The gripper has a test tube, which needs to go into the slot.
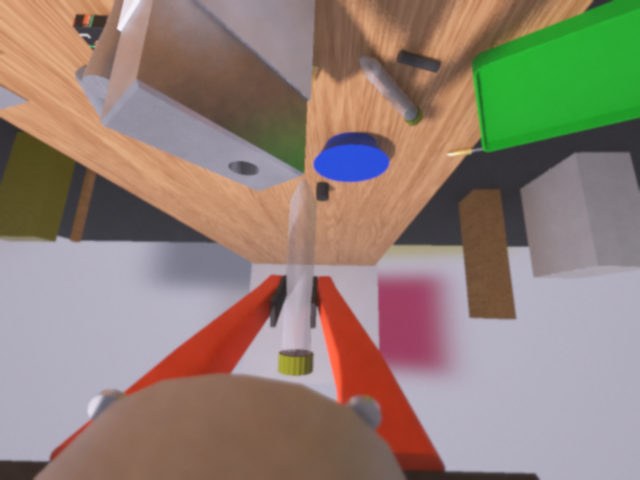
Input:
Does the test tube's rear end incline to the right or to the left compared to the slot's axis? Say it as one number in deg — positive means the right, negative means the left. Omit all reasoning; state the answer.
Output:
0

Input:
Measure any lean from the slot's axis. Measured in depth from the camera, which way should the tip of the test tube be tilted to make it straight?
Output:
Away from the camera

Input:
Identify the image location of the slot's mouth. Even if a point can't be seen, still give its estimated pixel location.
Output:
[244, 168]

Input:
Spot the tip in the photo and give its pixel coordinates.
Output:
[304, 180]

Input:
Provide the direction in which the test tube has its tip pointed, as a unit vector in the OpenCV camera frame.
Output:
[0.04, -0.99, 0.15]

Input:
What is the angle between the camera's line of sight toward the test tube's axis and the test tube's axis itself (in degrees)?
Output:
70°

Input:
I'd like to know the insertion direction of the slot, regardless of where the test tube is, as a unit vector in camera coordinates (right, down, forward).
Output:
[0.03, -0.97, 0.24]

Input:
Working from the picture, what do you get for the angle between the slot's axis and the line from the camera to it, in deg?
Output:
64°

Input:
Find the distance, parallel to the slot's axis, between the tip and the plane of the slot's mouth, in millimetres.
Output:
3 mm

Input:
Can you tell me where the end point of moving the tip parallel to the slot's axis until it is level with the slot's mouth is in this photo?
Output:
[304, 175]

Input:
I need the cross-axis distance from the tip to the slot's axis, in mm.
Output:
33 mm
